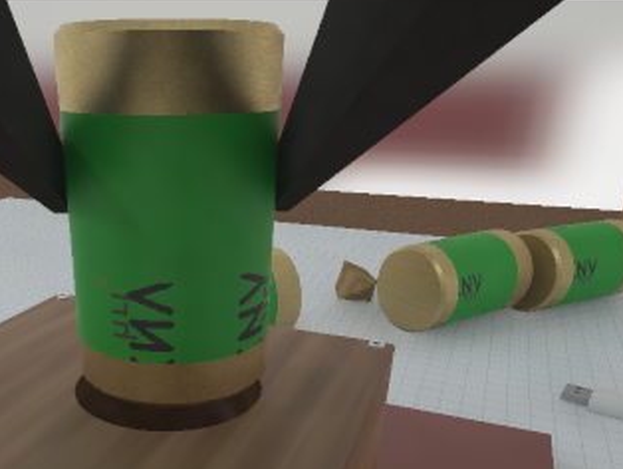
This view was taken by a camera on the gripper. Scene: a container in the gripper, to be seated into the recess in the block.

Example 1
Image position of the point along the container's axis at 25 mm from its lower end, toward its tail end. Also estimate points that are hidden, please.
(172, 283)
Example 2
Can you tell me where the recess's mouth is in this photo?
(168, 384)
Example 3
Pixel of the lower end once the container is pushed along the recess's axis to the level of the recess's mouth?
(173, 380)
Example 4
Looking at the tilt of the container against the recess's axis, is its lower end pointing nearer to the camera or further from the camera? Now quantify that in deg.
0.0 deg
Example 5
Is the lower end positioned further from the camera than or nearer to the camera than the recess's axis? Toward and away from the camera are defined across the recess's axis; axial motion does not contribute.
Further
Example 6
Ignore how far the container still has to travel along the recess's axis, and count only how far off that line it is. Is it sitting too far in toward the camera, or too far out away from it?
Too far out away from it
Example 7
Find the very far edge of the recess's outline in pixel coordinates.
(168, 348)
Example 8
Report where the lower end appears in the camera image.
(173, 367)
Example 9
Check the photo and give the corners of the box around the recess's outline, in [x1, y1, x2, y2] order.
[74, 348, 261, 431]
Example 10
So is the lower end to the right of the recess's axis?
Yes
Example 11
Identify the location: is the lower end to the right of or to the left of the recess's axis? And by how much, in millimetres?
1.6 mm right
